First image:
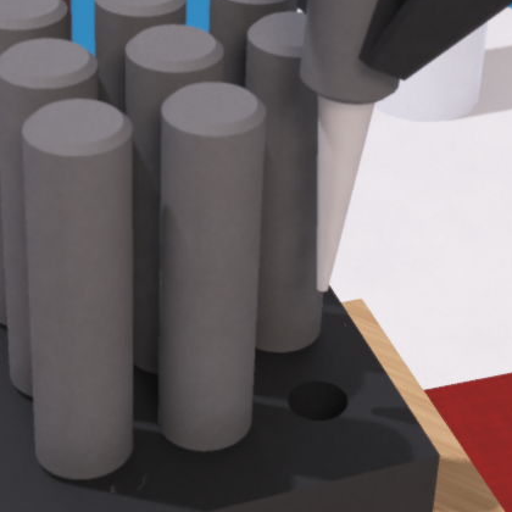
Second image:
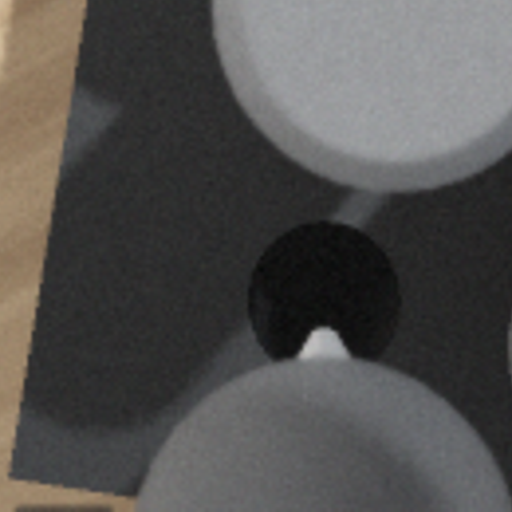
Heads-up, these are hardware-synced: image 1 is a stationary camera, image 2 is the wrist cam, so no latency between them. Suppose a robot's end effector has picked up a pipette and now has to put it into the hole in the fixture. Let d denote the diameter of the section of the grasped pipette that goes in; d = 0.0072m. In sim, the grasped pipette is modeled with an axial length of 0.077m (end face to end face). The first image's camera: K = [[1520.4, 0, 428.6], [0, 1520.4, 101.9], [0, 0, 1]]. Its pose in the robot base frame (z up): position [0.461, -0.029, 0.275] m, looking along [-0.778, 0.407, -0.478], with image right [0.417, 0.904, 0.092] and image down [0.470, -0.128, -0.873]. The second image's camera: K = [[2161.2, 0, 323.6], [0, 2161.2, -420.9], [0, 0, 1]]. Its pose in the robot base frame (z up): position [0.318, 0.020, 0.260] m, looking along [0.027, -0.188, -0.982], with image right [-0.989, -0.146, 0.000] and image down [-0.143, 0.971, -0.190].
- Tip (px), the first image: (322,288)
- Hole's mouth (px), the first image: (317,400)
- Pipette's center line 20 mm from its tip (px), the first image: (339,152)
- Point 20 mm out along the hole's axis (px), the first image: (326,278)
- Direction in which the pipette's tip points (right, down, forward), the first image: [-0.14, 0.88, 0.45]
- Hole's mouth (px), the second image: (324,300)
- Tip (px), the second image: (324,345)
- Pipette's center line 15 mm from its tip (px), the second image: (324,431)
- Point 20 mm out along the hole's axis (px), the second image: (324,364)
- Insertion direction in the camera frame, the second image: [0.00, 0.19, 0.98]
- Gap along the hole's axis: 18.6 mm
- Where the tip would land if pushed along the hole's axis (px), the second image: (323,289)
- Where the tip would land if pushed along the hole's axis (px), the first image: (314,401)

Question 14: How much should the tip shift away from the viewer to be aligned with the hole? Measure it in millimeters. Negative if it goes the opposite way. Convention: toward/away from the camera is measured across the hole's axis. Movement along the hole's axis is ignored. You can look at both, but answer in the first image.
+0.3

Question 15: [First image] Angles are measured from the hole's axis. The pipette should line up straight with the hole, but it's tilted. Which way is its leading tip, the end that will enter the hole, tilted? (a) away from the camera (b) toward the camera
b

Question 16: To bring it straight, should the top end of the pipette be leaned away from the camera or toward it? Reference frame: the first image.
Lean it 2 degrees toward the camera.

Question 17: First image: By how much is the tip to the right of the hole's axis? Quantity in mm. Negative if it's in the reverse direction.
-0.5

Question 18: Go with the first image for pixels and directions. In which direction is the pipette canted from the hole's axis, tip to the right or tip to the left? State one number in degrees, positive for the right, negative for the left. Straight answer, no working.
-3

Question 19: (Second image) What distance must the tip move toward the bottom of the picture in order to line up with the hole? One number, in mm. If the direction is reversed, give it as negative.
+0.6

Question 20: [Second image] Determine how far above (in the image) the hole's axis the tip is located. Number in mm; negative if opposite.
+0.6

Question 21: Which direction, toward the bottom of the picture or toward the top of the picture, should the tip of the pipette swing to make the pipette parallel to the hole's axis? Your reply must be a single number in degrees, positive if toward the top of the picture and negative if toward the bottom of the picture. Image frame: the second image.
-3
